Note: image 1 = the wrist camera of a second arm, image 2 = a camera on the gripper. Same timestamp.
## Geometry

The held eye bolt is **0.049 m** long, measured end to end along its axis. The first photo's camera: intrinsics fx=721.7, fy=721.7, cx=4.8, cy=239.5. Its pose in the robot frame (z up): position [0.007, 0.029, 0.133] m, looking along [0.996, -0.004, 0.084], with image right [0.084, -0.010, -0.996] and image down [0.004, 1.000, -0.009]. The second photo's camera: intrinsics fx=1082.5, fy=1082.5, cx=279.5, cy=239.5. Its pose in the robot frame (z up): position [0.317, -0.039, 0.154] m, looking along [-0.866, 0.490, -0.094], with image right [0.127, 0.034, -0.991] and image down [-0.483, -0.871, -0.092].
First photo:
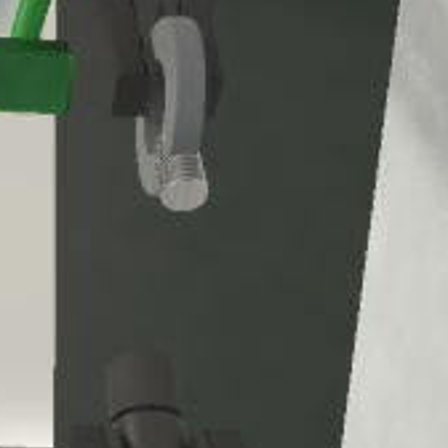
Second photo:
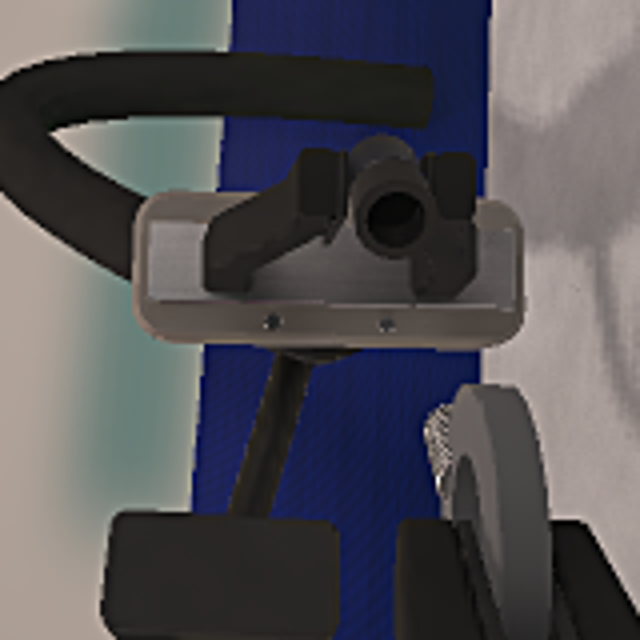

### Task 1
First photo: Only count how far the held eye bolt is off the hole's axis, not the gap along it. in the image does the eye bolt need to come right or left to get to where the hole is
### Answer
left

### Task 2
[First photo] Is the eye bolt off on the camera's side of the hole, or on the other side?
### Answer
the camera's side

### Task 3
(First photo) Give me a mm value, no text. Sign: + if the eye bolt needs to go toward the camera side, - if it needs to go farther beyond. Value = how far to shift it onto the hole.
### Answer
-21

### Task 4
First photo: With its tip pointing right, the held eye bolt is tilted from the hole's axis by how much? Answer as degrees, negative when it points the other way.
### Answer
0
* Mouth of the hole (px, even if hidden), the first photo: (140, 370)
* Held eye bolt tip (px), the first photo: (185, 196)
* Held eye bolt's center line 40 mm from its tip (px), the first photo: (160, 78)
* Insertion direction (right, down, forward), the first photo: [-0.01, 0.77, -0.64]
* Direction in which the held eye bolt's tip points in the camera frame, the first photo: [-0.01, 0.76, -0.65]
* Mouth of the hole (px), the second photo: (396, 220)
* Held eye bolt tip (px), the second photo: (454, 429)
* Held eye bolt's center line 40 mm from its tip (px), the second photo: (505, 598)
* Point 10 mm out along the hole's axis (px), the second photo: (403, 241)
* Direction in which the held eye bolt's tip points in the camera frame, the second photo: [0.00, -0.35, 0.94]
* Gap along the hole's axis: 27 mm
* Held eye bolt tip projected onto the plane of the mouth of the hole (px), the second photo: (431, 349)
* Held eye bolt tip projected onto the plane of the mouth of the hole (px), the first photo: (207, 304)

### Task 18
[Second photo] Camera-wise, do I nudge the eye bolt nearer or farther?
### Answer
nearer

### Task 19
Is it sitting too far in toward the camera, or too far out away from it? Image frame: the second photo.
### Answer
Too far out away from it
